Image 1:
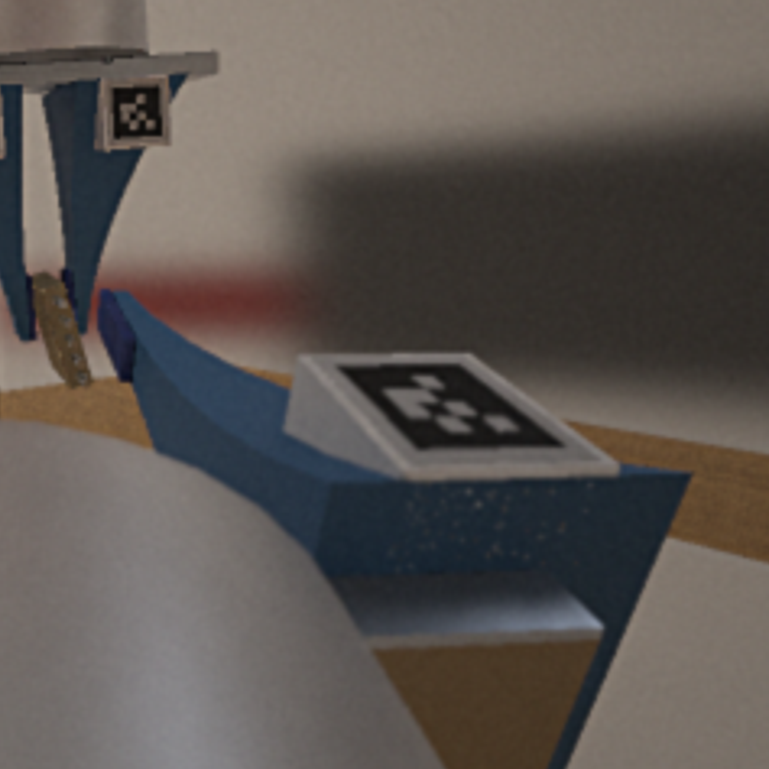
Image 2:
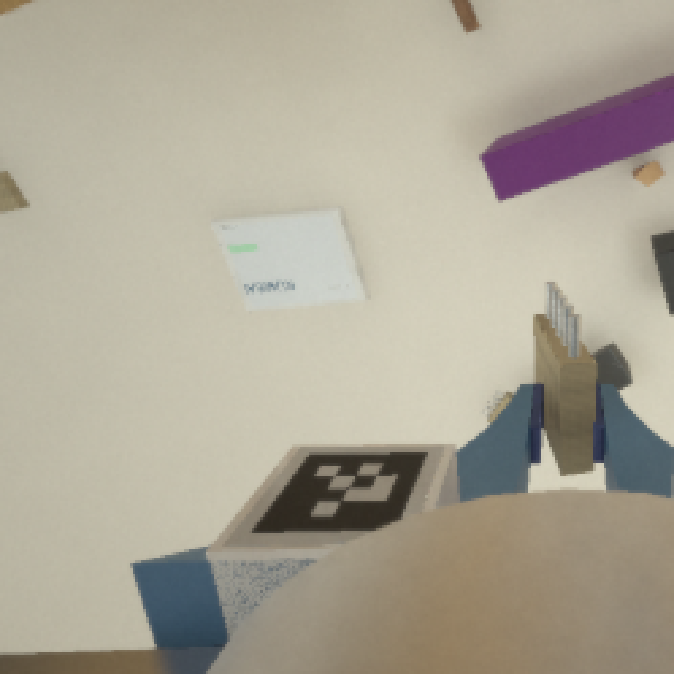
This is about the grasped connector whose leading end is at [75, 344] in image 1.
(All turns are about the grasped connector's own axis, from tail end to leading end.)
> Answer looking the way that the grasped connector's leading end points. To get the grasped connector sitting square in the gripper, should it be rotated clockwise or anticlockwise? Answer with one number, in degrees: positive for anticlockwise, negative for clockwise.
12.7
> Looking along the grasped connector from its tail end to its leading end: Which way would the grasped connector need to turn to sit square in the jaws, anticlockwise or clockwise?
anticlockwise
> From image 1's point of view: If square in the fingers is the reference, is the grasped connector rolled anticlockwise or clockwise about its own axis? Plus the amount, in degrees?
12.7 degrees anticlockwise
